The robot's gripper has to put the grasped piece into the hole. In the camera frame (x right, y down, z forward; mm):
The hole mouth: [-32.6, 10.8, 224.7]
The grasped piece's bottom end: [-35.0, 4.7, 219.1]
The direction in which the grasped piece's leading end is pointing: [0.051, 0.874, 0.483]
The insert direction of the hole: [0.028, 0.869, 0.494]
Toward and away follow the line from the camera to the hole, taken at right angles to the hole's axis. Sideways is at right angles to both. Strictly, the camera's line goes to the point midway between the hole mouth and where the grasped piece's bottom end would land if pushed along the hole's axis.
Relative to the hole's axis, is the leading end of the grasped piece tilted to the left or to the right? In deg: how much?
Right, 1 degree
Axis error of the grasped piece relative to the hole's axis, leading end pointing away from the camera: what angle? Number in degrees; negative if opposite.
-1
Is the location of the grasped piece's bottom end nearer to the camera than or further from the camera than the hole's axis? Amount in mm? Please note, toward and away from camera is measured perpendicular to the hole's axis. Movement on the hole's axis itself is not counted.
Nearer, 1.4 mm
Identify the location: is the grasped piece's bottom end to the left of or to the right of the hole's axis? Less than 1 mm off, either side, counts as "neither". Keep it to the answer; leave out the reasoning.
Left
